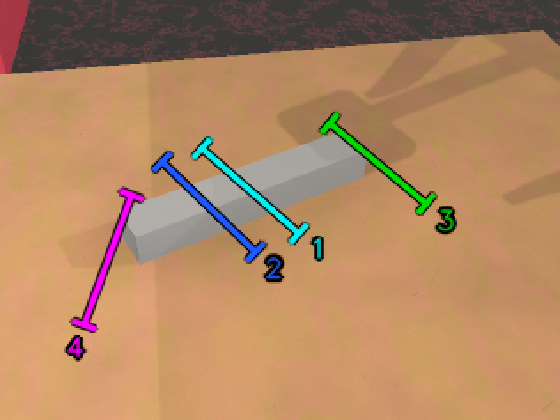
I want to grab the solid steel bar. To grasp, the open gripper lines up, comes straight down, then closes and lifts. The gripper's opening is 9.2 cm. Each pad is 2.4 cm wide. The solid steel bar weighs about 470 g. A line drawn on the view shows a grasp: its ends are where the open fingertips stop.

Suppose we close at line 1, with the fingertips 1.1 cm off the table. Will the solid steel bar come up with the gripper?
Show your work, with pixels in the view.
Open fingertips: (201, 148) and (298, 233)
Way in: clear.
The fingers overlap it by 0.7 cm from their tips.
Width at the pads: 2.4 cm
Once gripped, the pads press on it head-on.
Weight: about 470 g
Center of mass: (247, 193), 0.1 cm horizontally from the middle of where it's gripped
The pads can hold that.
Answer: Yes
